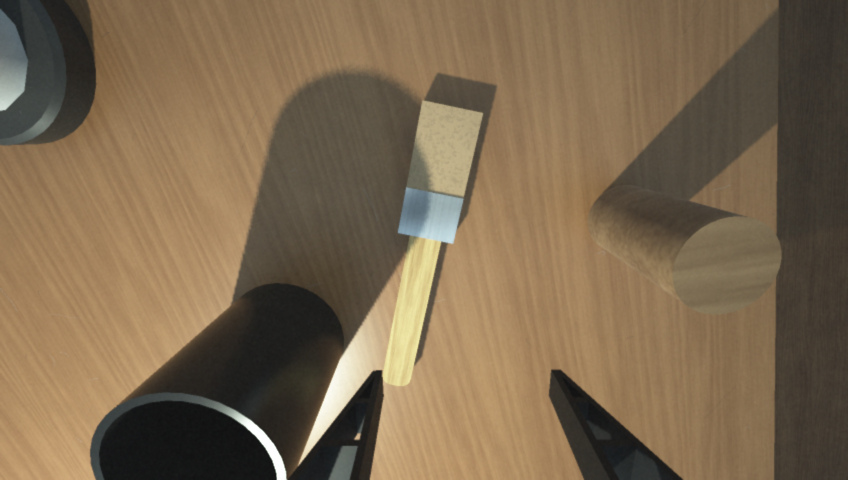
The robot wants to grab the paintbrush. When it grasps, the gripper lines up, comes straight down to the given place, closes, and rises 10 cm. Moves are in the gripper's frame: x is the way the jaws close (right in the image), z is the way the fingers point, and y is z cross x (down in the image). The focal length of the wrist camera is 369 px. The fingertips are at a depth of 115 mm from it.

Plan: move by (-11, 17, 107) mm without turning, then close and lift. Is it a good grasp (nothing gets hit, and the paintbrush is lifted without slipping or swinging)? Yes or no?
Yes
